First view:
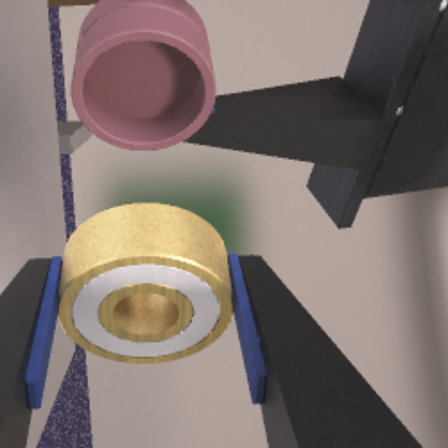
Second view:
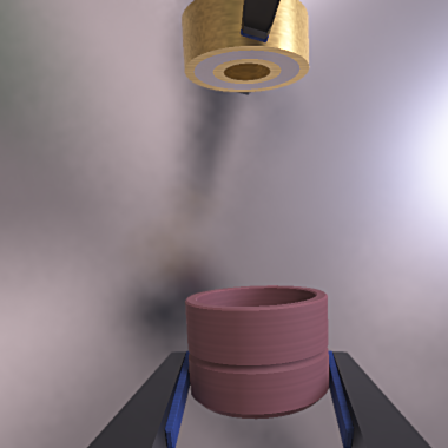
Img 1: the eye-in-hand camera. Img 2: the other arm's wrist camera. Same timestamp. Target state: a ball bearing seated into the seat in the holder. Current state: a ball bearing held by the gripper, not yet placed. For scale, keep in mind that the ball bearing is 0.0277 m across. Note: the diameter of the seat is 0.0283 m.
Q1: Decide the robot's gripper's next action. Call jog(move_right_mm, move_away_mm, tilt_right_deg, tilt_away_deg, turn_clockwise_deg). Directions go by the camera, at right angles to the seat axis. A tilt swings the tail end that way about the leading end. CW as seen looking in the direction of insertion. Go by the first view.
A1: jog(0.0, -0.1, 0, 0, 0)
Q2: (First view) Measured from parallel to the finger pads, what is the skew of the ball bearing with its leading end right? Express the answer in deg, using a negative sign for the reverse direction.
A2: 0
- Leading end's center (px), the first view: [145, 262]
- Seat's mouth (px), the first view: [143, 95]
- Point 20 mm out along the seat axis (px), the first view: [144, 149]
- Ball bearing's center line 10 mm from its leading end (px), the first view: [145, 310]
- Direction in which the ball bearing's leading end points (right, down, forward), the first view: [-0.03, -0.62, 0.79]
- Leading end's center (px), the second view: [247, 72]
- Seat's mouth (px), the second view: [256, 295]
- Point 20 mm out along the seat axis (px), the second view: [253, 210]
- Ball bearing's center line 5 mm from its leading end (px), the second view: [246, 48]
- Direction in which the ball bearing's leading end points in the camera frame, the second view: [0.04, 0.99, 0.13]
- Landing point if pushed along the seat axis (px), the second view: [255, 295]
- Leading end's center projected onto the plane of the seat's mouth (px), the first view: [143, 95]
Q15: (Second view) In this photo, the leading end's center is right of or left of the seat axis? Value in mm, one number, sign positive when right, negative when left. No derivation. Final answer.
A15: -0.1
